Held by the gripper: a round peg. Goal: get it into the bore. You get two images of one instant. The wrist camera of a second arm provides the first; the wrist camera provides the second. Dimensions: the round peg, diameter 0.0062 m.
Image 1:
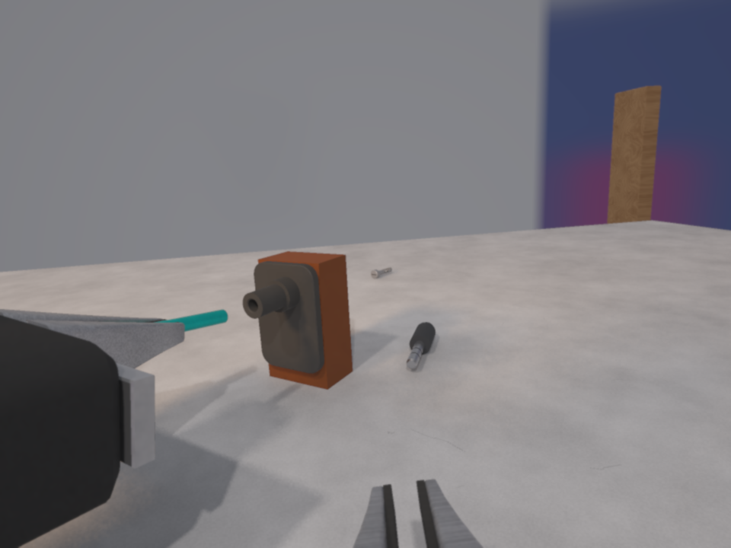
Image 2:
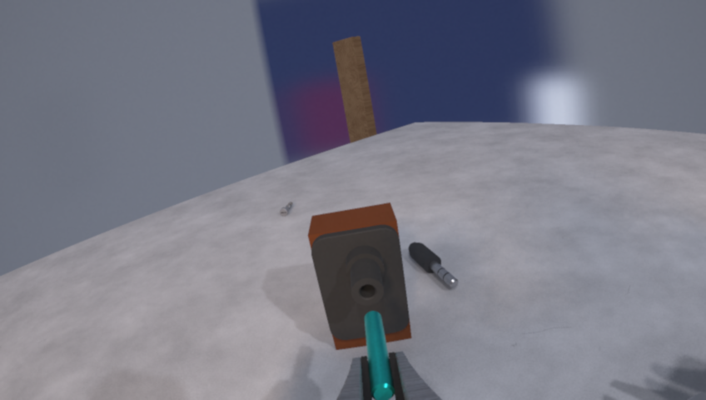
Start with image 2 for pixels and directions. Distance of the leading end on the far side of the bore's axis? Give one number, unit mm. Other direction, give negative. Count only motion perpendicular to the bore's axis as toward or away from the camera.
-0.7
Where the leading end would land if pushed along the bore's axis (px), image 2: [369, 290]
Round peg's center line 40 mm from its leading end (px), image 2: [382, 387]
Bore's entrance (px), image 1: [252, 305]
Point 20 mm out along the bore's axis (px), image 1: [220, 318]
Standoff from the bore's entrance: 18.5 mm
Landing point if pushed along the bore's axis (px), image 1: [253, 304]
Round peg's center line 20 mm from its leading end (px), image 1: [187, 323]
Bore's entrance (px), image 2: [367, 292]
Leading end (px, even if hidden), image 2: [372, 317]
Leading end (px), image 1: [224, 315]
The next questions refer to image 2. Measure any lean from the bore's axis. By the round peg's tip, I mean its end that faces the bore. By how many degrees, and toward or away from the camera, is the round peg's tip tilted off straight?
8 degrees, away from the camera.
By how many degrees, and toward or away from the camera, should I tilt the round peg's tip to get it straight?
8 degrees, toward the camera.
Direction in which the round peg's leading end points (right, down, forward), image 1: [0.50, -0.08, 0.86]
